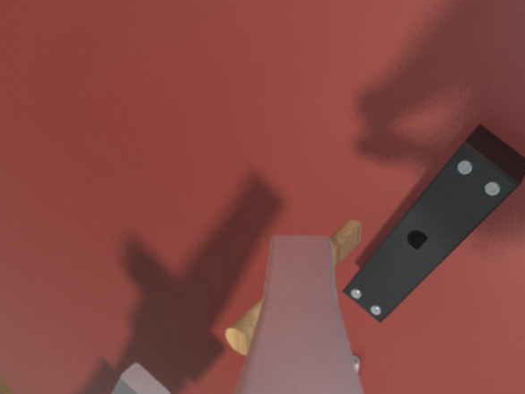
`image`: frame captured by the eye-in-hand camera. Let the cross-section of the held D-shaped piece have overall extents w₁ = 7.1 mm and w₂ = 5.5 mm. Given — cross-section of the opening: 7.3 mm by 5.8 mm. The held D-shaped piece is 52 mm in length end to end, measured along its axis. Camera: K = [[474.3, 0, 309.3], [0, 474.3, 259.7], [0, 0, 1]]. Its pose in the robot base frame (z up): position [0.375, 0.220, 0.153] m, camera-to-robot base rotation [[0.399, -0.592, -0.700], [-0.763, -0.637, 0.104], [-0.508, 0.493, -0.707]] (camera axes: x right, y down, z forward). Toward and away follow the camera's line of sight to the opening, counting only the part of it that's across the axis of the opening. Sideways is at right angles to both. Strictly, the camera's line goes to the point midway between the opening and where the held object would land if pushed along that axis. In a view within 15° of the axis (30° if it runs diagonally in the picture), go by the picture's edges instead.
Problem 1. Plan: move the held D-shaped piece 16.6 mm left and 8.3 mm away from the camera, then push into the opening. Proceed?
Not yet. That move goes the wrong way. Turn the held D-shaped piece 28.1° clockwise, as seen from its tail end. Shift the held D-shaped piece 16.6 mm right and 8.3 mm away from the camera. Then slide it straight in.

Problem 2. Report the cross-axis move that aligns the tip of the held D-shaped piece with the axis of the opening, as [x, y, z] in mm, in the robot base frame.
[-8.6, -16.5, 0.0]

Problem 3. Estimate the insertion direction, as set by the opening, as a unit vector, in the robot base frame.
[0.00, 0.00, -1.00]

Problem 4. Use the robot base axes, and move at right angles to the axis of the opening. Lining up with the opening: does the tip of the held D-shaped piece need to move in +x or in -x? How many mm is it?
8.6 mm -x

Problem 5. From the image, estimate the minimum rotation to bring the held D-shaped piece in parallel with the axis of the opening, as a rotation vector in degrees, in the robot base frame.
[1, 2, 0]

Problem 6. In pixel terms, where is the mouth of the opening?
(417, 240)

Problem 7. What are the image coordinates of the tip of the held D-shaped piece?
(354, 230)

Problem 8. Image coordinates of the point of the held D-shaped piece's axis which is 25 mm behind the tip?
(307, 276)

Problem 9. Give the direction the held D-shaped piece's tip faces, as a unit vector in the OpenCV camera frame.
[0.54, -0.50, 0.68]

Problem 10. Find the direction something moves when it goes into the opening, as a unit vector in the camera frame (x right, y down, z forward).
[0.51, -0.49, 0.71]

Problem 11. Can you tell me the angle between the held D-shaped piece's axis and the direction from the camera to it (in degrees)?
40.8

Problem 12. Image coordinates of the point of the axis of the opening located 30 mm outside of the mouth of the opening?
(381, 287)

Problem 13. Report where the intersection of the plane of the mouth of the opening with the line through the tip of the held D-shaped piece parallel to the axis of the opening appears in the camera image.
(392, 192)
